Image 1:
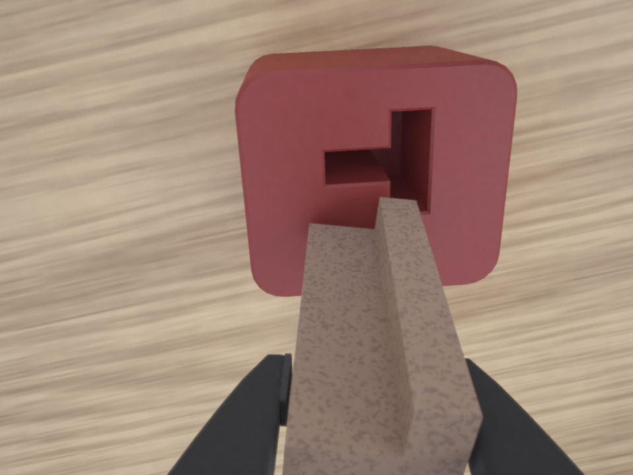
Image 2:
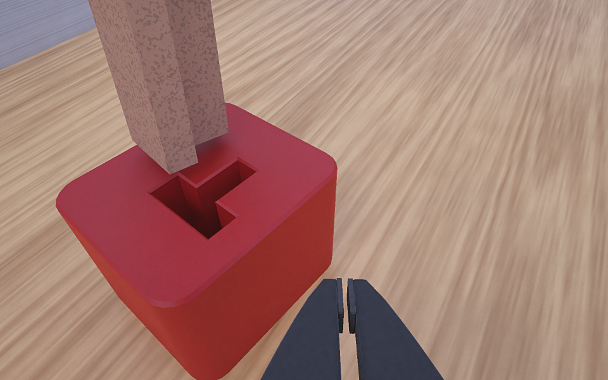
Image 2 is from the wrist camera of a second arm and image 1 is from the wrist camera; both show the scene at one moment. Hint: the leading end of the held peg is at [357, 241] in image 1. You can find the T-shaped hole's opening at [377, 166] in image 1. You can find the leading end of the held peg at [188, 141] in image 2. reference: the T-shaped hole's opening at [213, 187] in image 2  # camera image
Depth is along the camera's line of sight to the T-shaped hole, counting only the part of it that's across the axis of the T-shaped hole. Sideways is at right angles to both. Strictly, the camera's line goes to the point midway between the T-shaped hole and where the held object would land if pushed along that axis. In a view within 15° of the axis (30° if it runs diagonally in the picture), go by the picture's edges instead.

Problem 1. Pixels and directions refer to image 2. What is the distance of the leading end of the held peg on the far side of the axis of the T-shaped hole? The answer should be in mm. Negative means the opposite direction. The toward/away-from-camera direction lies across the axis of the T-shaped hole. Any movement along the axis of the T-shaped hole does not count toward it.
+25
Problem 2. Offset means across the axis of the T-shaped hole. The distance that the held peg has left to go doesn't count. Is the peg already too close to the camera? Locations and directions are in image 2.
No
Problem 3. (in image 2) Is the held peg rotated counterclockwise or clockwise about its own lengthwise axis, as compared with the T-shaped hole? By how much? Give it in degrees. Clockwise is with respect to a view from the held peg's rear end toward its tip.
clockwise, 7.1 deg
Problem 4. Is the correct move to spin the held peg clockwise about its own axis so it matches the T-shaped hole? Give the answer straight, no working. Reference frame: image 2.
no
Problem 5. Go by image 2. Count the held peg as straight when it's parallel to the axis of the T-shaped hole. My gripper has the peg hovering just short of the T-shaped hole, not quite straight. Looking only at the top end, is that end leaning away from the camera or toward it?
Away from the camera.
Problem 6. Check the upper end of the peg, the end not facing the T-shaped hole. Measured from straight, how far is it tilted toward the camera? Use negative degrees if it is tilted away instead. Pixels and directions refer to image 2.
-6.9°
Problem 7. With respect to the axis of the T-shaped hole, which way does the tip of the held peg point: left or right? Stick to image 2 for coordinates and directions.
left
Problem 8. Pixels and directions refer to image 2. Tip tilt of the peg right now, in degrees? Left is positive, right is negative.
+3.3°
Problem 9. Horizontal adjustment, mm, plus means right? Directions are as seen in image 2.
5 mm
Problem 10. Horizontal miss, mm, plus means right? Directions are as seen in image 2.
-5 mm
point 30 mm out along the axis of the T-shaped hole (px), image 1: [395, 195]
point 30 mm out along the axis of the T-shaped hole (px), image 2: [198, 126]
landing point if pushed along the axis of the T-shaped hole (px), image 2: [191, 152]
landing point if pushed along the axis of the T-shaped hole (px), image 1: [355, 234]
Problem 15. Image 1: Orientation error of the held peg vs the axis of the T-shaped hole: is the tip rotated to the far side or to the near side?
near side
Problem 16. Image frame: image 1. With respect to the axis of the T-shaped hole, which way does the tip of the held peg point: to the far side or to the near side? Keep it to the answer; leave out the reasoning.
near side
